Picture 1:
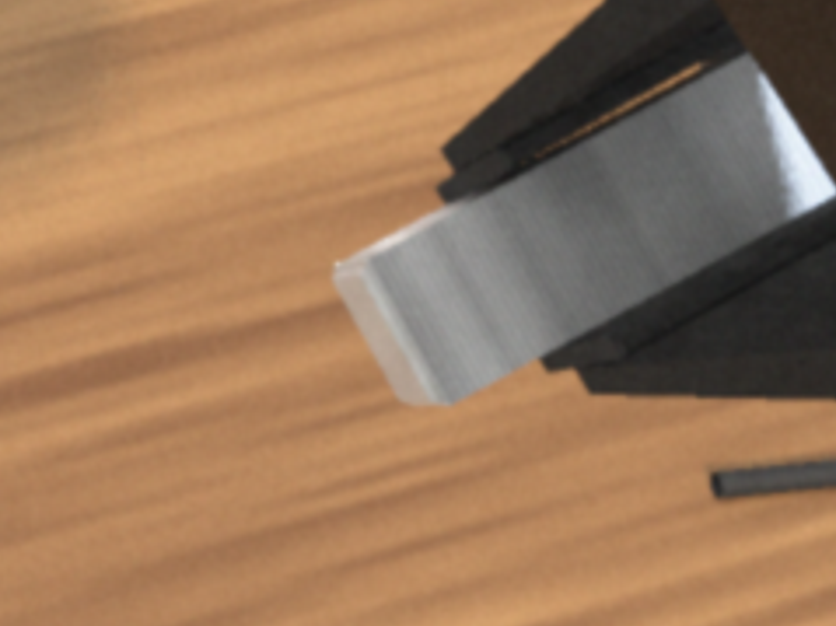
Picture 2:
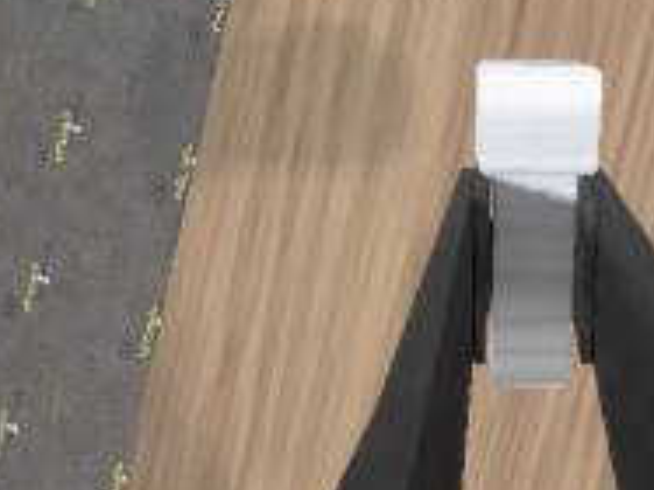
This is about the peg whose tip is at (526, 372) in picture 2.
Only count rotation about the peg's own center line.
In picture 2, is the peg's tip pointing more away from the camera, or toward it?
Away
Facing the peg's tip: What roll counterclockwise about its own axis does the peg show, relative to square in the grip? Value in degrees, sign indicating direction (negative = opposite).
-3.8
